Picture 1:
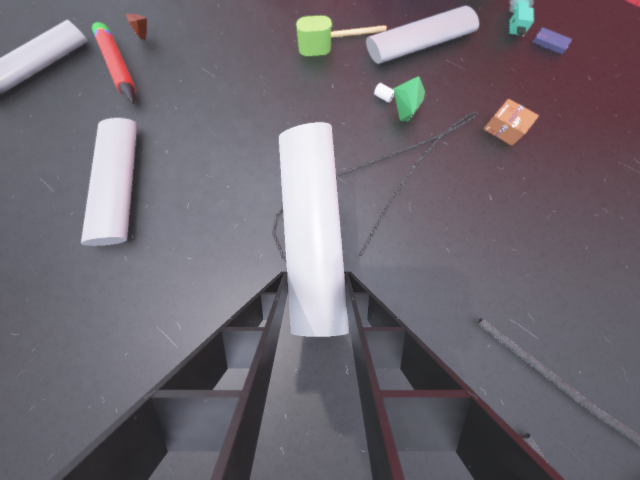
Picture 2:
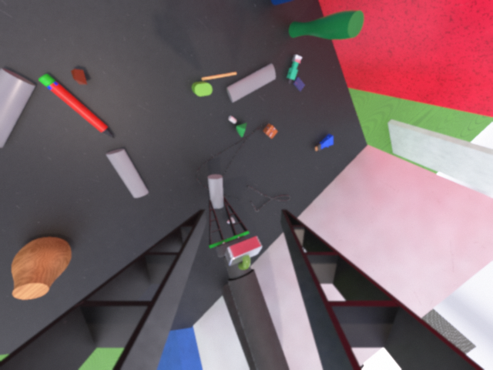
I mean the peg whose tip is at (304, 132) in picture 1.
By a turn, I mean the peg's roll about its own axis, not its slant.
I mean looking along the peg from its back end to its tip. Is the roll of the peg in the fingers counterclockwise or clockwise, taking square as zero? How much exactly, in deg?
18.7° counterclockwise
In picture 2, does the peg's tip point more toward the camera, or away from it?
toward
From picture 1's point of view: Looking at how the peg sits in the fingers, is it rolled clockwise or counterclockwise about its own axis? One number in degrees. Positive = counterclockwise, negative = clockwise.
18.7
